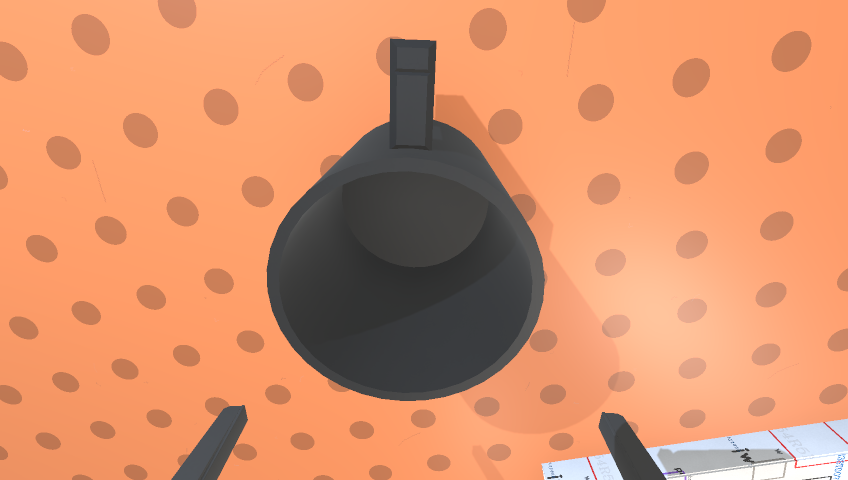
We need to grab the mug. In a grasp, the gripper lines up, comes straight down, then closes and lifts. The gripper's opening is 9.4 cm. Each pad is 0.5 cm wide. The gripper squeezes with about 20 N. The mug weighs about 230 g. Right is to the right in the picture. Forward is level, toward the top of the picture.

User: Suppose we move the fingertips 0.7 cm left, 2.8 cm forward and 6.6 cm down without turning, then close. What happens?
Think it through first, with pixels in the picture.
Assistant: Open fingertips: (287, 225) and (528, 229)
Their height above the table: 5.0 cm
Way in: clear.
The fingers overlap it by 4.5 cm from their tips.
Width at the pads: 7.8 cm
Once gripped, the pads press on it head-on.
Weight: about 230 g
Center of mass: (412, 214), 0.3 cm horizontally from the middle of where it's gripped
The pads can hold that.
Answer: It's held firmly, and lifts cleanly.

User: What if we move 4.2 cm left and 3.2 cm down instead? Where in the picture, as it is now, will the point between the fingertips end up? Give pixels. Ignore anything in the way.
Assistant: (300, 340)

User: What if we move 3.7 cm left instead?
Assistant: (283, 414)
